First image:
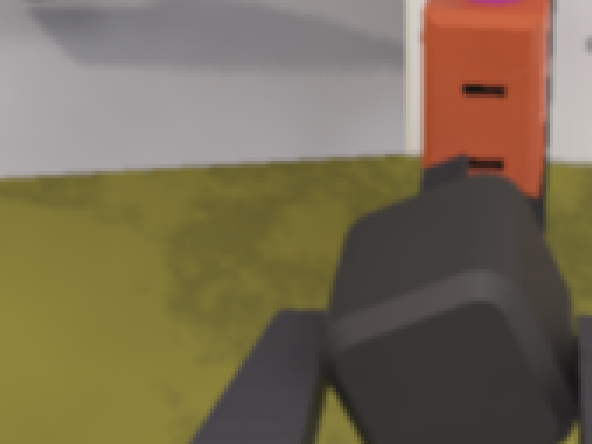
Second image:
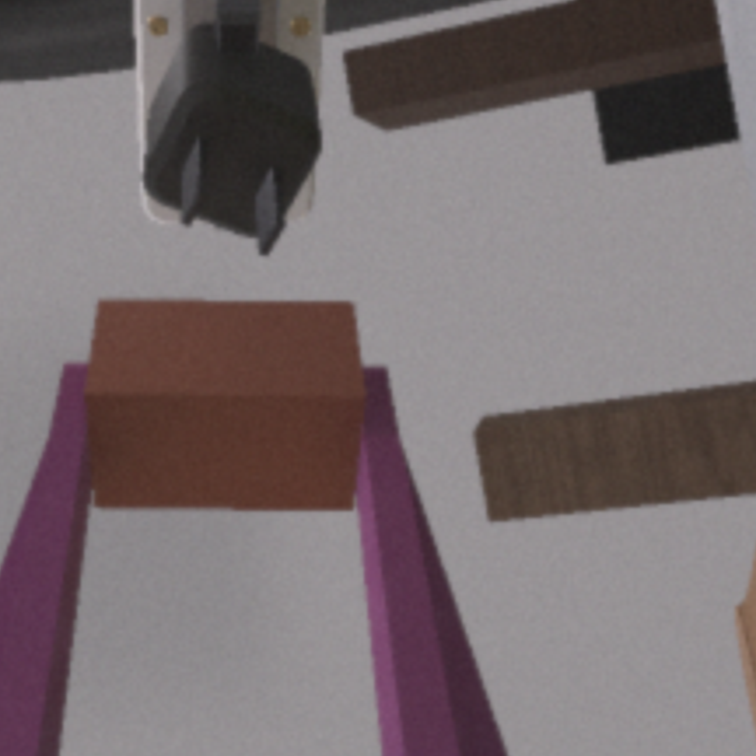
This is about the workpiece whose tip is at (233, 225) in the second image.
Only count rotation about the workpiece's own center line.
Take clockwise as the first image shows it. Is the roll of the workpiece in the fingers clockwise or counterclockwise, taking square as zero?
Counterclockwise
